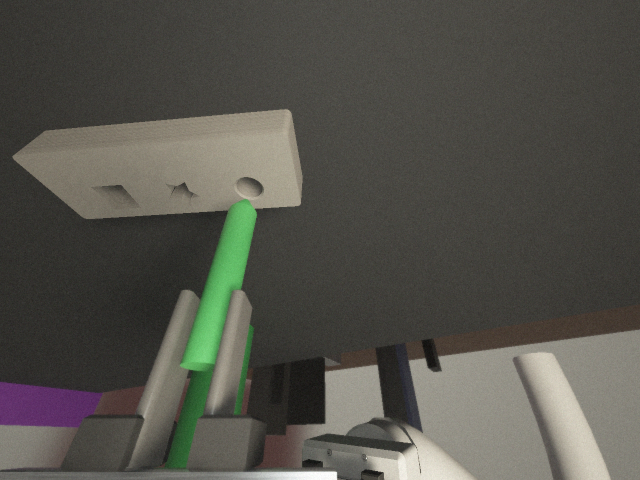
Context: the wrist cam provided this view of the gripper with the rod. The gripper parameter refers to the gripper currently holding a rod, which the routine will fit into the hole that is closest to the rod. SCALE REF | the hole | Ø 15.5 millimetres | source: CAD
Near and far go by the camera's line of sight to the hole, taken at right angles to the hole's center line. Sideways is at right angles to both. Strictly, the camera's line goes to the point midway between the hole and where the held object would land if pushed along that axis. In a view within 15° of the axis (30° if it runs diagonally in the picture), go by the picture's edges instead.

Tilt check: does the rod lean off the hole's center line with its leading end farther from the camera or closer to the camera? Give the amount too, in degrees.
0 deg
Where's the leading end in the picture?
(245, 201)
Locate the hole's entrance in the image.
(249, 188)
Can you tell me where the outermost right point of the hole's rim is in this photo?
(261, 192)
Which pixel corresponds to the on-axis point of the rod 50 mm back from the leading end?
(225, 277)
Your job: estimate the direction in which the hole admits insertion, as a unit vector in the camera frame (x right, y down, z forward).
[0.00, -0.79, 0.62]
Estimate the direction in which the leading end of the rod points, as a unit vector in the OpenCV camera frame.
[0.00, -0.79, 0.62]
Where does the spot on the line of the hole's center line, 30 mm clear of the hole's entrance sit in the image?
(239, 226)
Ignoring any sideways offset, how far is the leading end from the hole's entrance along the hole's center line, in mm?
11 mm
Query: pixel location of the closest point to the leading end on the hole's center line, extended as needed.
(245, 201)
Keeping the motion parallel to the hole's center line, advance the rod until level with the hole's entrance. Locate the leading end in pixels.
(249, 188)
